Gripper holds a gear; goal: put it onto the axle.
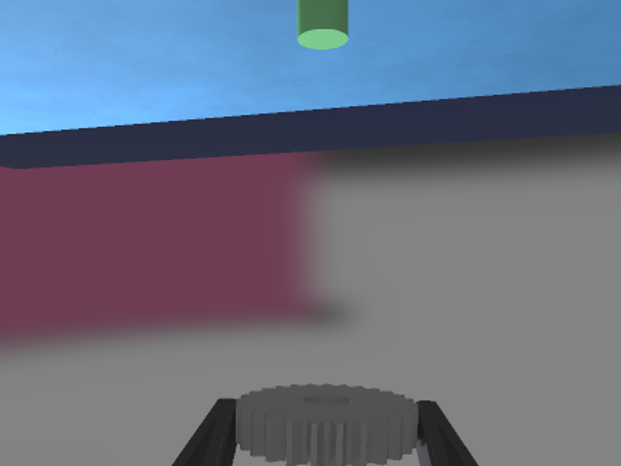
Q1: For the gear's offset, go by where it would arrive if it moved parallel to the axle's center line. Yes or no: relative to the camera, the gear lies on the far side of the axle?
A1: No
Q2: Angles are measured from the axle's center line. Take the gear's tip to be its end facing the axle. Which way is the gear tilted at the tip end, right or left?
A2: Right
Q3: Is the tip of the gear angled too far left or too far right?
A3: Too far right
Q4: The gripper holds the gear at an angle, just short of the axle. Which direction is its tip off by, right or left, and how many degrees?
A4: Right, 2.4 degrees
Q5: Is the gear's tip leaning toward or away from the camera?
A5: It's leaning away from the camera.
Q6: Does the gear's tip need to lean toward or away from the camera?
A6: It needs to lean toward the camera.
